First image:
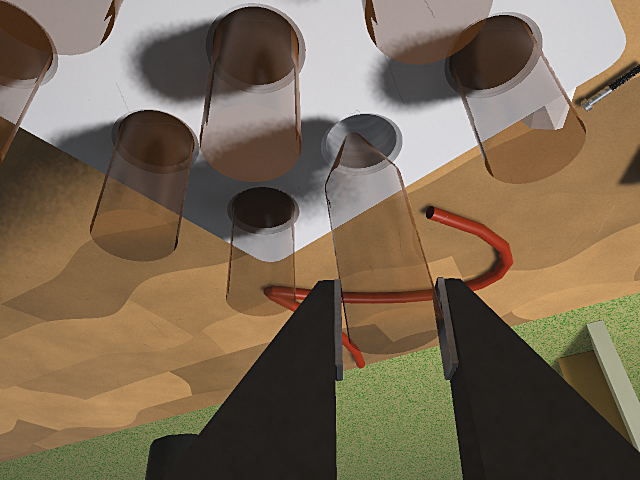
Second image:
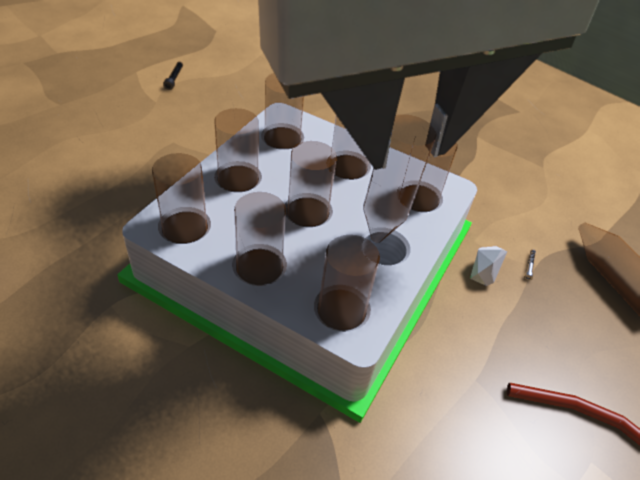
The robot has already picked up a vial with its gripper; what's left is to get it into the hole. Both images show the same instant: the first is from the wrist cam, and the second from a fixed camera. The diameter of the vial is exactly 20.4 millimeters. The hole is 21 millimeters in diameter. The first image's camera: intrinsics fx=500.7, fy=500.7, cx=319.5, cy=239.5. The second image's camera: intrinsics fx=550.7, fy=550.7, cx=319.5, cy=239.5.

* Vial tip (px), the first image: [352, 139]
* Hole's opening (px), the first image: [361, 146]
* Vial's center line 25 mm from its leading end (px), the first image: [367, 203]
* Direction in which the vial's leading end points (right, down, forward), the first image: [-0.11, -0.78, 0.62]
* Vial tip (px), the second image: [376, 239]
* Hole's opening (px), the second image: [385, 246]
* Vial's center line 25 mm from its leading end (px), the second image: [388, 199]
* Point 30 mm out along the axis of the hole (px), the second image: [397, 199]
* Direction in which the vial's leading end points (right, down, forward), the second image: [-0.14, 0.69, 0.71]
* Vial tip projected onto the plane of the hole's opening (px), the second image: [376, 241]
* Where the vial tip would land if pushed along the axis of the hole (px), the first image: [352, 136]
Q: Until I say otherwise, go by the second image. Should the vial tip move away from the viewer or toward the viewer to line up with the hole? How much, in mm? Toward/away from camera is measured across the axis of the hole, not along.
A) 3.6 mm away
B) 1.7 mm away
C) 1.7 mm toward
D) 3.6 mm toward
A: C
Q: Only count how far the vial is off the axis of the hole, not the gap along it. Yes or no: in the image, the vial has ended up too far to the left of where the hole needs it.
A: Yes
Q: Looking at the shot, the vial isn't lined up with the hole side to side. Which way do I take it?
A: Right
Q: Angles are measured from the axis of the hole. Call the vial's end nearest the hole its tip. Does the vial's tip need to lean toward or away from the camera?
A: It needs to lean away from the camera.
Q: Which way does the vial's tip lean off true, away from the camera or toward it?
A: Toward
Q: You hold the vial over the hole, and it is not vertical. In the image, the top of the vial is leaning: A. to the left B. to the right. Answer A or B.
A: B
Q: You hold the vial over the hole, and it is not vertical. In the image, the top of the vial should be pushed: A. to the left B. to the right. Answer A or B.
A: A
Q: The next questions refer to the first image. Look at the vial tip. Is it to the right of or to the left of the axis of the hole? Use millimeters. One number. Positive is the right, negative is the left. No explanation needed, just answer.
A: -2.3
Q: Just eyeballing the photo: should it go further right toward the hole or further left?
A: It should go further right.
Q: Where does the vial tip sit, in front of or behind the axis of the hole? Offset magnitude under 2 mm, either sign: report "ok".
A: In front
